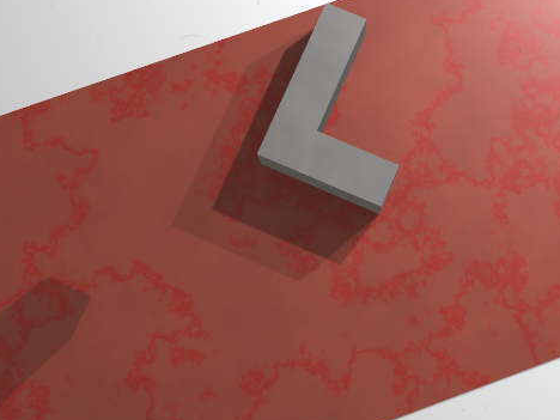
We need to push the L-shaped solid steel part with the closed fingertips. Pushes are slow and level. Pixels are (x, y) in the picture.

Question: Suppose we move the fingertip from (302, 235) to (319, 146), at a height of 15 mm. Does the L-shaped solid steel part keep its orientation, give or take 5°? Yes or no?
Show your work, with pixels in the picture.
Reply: In the picture, it goes mostly up.
The center of mass is at (325, 119).
The push's line passes through the center of mass.
Pushing up, through the center of mass, slides it with almost no turn.
Answer: Yes
